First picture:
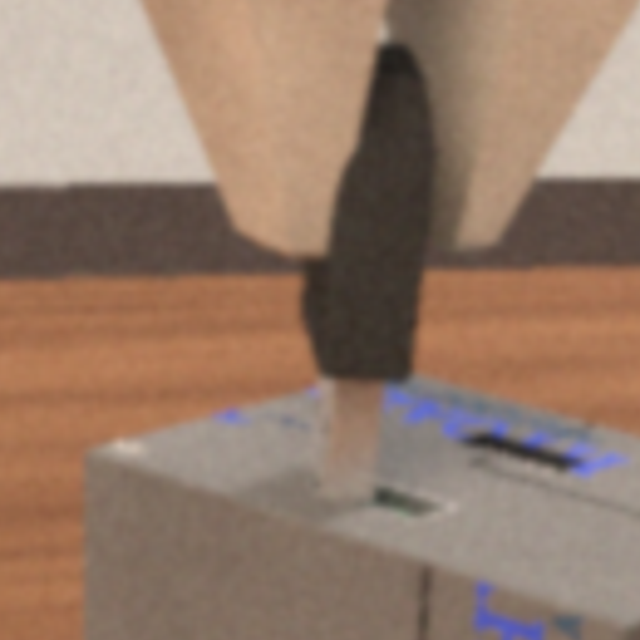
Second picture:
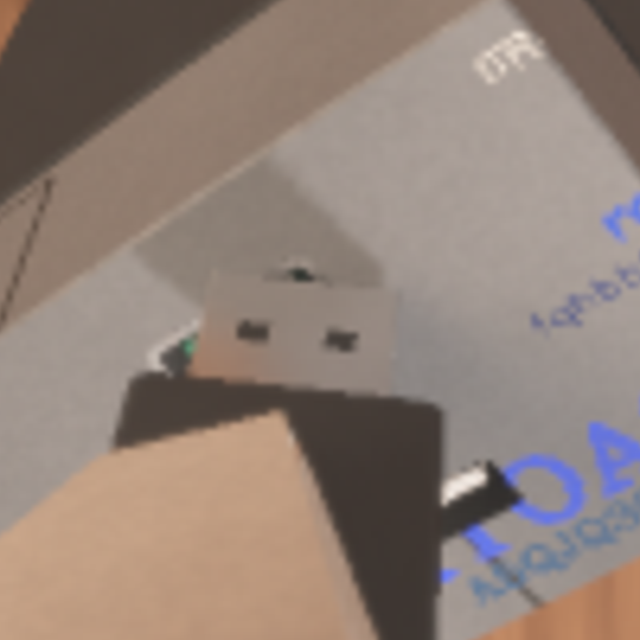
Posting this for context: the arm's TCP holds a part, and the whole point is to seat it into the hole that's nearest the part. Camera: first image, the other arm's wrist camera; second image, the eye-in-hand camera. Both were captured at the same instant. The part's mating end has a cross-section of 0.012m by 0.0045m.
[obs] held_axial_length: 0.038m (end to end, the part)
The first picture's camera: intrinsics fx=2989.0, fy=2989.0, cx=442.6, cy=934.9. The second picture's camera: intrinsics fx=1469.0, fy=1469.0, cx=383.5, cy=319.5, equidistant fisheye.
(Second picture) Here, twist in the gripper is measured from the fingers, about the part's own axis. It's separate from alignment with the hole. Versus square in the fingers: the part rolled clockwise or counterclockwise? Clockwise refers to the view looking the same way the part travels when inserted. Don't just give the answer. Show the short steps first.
Across its tip, its midline runs from [211, 296] to [396, 316]
Square in the fingers, that would run from [217, 325] to [392, 286]
So it's rolled about 23° clockwise
So: Clockwise
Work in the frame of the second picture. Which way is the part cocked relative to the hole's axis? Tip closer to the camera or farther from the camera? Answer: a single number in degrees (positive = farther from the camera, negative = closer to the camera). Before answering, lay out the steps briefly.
Tip at [303, 306]
10 mm back along its center line: [287, 411]
If it were straight, that would be at [295, 407]
The difference has a component of 5.7 px farther from the camera
At about 12.93 px/mm, that's 5.7 / 12.93 = 0.4 mm
Its back end leans asin(0.4 / 10) = 2° that way, so its tip points closer to the camera
So: -2
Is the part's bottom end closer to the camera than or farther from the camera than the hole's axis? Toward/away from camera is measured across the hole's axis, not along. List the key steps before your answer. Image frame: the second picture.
The second picture: tip at [303, 306], hole at [250, 336]
The first picture: tip at [341, 478], hole at [380, 496]
Let g be the gap along the axis, d the offset away from the second picture's camera, and s the offset to the right in the second picture
s ≈ 3.2 mm
In the second picture it looks -2.3 mm out along the axis: 0.61 g + 0.79 d - 0.02 s = -2.3
In the first picture it looks 1.4 mm out along the axis: 0.95 g + 0.03 d + 0.3 s = 1.4
Solving: g = 0.6 mm, d = -3.3 mm
So: Closer
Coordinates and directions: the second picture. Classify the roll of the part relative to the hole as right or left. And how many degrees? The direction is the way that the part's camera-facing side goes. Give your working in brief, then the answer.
Across its tip, its midline runs from [211, 296] to [396, 316]
Matched to the hole, that would run from [233, 347] to [377, 263]
So it's rolled about 43° right
So: 43° right
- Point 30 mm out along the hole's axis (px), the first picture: [397, 158]
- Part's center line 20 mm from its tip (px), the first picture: [362, 261]
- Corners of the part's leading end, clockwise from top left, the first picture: [310, 454], [358, 457], [373, 503], [323, 501]
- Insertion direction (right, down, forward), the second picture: [0.01, -0.60, 0.80]
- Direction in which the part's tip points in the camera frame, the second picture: [0.05, -0.63, 0.78]
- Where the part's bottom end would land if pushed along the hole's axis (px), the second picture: [304, 301]
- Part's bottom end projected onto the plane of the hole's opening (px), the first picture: [341, 484]
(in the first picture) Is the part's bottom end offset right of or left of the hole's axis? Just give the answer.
Left
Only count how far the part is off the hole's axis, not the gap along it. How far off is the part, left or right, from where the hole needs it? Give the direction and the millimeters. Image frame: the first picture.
3.6 mm left
